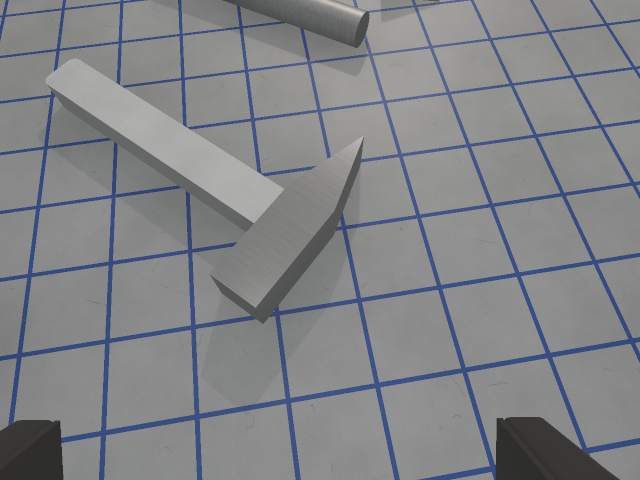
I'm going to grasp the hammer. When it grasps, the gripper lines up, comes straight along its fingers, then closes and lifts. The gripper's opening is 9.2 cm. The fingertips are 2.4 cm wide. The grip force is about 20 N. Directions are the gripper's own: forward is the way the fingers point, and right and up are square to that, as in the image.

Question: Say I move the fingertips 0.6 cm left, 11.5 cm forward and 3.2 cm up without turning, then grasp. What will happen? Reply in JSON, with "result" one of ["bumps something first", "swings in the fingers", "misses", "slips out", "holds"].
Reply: {"result": "holds"}
